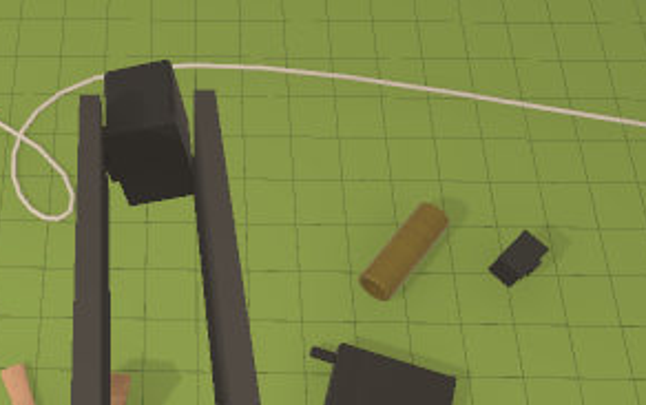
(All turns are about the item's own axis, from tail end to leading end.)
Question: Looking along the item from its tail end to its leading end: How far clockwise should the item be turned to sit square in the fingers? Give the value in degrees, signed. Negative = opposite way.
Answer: 12
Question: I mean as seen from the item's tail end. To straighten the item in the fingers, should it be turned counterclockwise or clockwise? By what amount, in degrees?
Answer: clockwise, 12 degrees
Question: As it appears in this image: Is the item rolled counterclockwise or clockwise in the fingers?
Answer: counterclockwise
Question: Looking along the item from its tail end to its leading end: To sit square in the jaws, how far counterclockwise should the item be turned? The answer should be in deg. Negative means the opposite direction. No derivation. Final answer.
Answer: -12
